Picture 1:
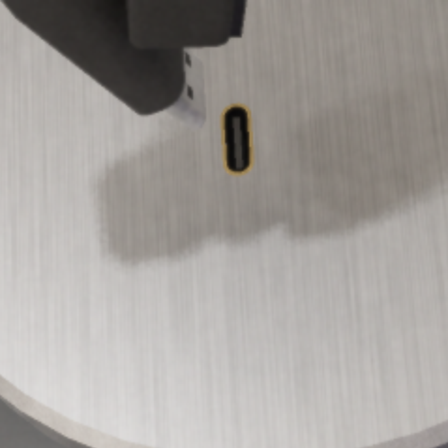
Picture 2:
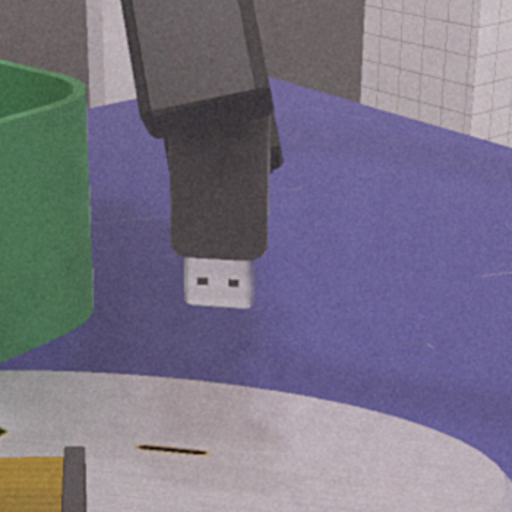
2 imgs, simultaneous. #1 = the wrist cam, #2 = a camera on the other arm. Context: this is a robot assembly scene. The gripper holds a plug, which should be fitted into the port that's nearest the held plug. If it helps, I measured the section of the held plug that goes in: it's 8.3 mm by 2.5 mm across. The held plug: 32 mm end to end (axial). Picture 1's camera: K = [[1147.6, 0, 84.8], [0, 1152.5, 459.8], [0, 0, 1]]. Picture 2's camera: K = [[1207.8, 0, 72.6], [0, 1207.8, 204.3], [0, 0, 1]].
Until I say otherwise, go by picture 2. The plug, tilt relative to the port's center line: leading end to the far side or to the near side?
far side
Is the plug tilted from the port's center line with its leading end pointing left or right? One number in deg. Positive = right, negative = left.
3
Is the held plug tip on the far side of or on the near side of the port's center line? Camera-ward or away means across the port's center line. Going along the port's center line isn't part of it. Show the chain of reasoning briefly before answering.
Picture 2: leading end at (219, 302), port at (172, 450)
Picture 1: leading end at (195, 95), port at (237, 139)
Let g be the gap along the axis, d the offset away from picture 2's camera, and s the offset to the right in picture 2
s ≈ 4.8 mm
In picture 2 it looks 17.6 mm out along the axis: 0.98 g + 0.22 d = 17.6
In picture 1 it looks -3.1 mm across the axis (right is positive): 1.0 d = -3.1
Solving: g = 18.7 mm, d = -3.1 mm
=> near side
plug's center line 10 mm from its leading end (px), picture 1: (141, 48)
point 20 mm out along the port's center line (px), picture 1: (214, 39)
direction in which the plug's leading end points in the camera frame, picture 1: [0.58, 0.19, 0.79]
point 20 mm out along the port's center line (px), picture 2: (180, 287)
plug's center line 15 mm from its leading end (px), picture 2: (219, 185)
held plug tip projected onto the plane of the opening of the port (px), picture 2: (211, 458)
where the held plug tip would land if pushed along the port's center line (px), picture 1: (218, 182)
